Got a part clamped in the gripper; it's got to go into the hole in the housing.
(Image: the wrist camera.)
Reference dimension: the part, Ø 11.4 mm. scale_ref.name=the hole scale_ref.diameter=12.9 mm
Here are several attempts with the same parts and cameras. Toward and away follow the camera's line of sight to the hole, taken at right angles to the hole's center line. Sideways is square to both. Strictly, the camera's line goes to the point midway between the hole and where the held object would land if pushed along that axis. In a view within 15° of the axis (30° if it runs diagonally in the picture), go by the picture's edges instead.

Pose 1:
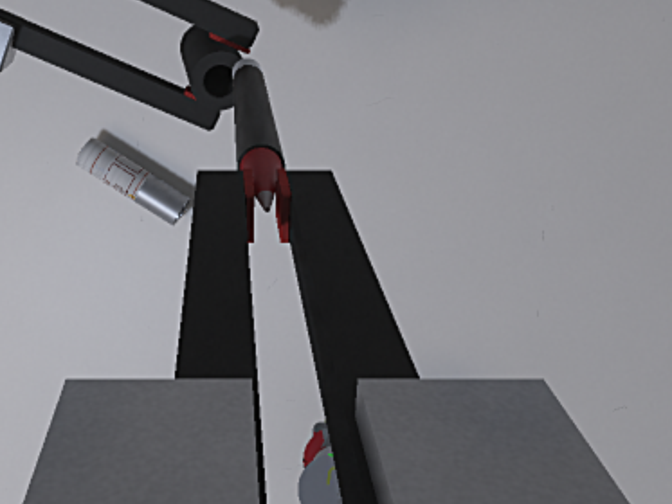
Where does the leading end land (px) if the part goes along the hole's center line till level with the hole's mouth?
(245, 70)

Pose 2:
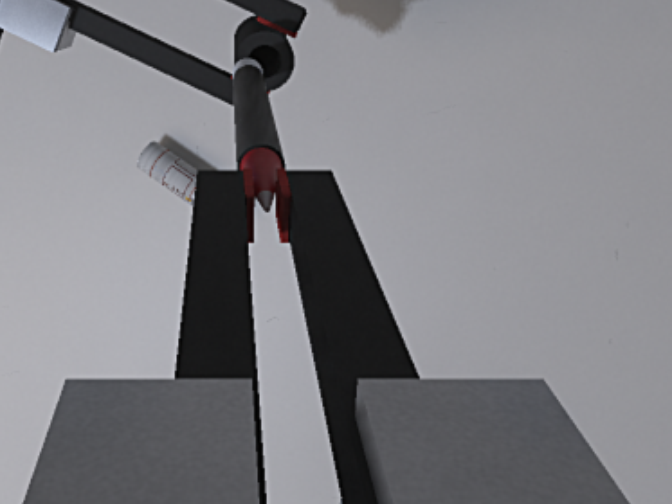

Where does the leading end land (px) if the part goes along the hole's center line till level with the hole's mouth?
(246, 69)

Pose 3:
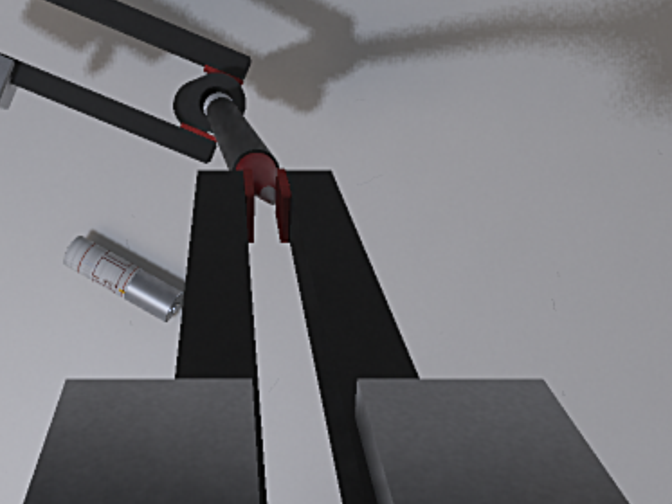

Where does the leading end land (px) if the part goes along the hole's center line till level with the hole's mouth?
(216, 107)

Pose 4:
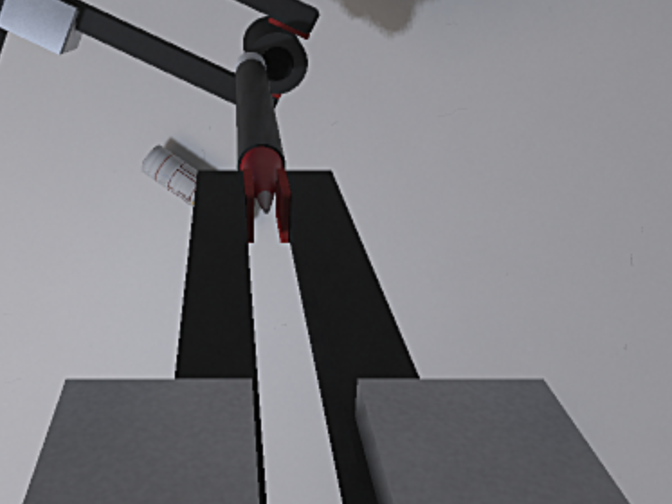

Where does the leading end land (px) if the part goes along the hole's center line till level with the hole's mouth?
(250, 66)

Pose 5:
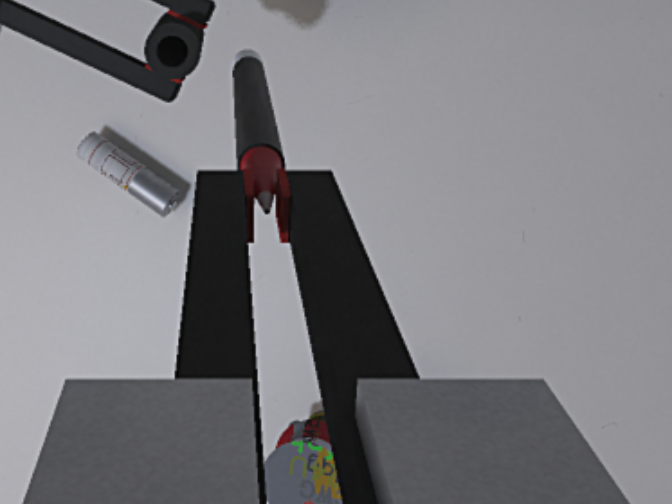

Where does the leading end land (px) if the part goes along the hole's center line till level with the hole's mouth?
(245, 51)

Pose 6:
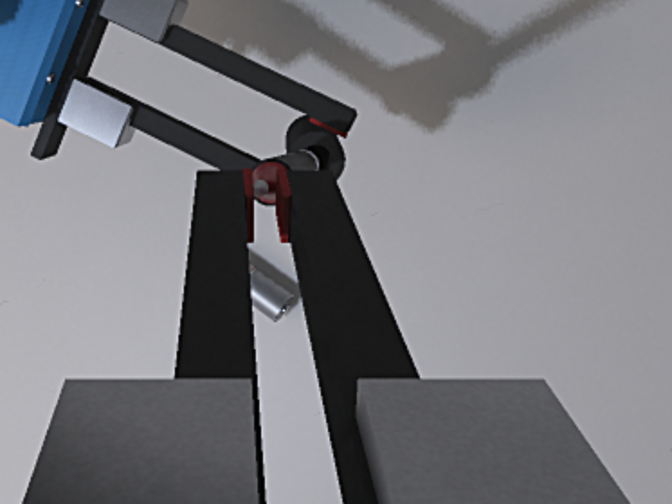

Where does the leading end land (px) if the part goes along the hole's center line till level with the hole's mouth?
(302, 159)
